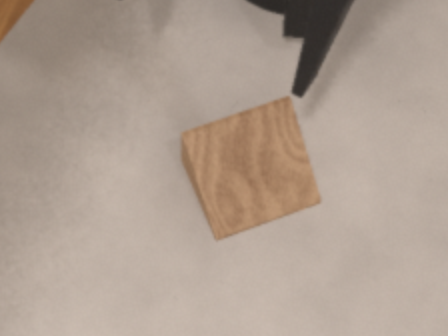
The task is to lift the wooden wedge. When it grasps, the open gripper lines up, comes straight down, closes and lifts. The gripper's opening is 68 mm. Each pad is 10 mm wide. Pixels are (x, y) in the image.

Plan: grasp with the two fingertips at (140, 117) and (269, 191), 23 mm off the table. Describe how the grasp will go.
It slips out of the fingers as they lift.
